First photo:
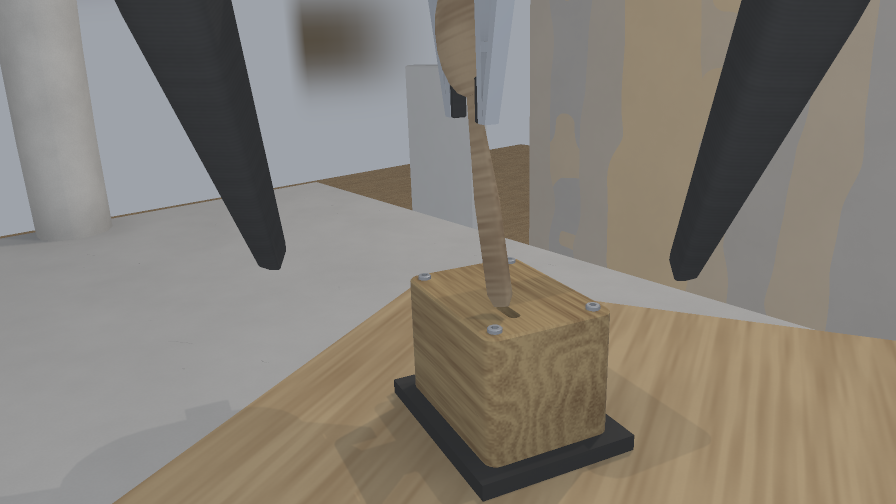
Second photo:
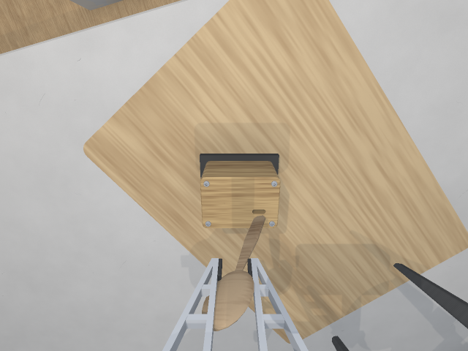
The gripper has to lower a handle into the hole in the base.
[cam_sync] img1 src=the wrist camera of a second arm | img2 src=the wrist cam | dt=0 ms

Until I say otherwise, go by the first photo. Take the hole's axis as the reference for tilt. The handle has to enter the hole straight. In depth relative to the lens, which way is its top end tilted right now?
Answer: Away from the lens

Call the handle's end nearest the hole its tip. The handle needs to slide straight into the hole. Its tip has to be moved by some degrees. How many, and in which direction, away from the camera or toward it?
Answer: 15 degrees, away from the camera.

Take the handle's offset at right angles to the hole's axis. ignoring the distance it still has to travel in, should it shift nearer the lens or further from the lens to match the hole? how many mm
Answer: further from the lens, 2.7 mm

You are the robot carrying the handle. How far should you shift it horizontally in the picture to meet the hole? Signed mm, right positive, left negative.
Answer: +2.3 mm

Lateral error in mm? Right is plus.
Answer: -2.3 mm

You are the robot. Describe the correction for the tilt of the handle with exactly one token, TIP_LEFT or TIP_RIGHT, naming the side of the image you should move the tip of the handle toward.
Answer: TIP_LEFT

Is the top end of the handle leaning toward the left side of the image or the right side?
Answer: Left side
